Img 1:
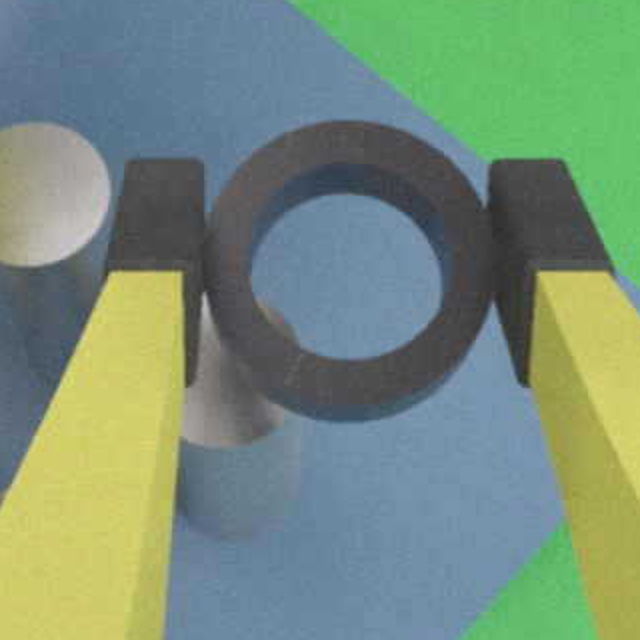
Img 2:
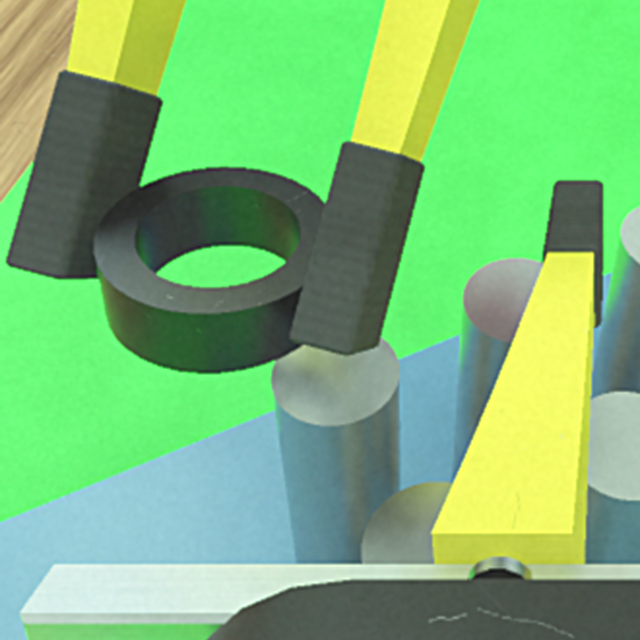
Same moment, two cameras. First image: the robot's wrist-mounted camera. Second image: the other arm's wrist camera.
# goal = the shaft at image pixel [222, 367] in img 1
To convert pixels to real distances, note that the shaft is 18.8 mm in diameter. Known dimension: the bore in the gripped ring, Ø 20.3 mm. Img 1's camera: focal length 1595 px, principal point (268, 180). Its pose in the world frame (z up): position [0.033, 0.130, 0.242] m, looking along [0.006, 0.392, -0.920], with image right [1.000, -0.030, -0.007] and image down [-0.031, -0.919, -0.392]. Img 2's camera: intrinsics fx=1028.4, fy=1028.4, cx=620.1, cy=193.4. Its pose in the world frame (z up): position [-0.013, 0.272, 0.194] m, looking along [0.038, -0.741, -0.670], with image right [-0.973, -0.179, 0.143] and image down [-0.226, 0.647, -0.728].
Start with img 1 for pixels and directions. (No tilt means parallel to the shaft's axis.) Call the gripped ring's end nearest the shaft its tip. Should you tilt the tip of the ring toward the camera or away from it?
toward
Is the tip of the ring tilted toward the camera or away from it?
away
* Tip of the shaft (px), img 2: (336, 373)
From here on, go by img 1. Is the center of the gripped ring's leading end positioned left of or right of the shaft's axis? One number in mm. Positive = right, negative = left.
13.6
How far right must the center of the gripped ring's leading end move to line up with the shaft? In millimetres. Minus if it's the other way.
-13.6
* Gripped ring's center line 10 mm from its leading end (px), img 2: (220, 239)
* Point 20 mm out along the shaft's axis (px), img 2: (330, 284)
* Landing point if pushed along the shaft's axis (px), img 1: (340, 333)
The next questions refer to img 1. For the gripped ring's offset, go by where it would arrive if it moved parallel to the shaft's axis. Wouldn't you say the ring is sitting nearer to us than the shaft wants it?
No
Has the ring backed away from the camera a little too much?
Yes
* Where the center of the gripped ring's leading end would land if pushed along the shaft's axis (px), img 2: (237, 370)
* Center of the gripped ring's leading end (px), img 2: (224, 294)
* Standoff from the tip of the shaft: 17.0 mm
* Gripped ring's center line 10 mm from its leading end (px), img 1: (348, 261)
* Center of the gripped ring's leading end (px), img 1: (345, 285)
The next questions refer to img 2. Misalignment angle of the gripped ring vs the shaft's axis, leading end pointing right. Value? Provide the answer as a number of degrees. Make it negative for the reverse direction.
-3
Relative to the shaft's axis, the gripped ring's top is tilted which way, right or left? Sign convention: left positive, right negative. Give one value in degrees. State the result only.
-3
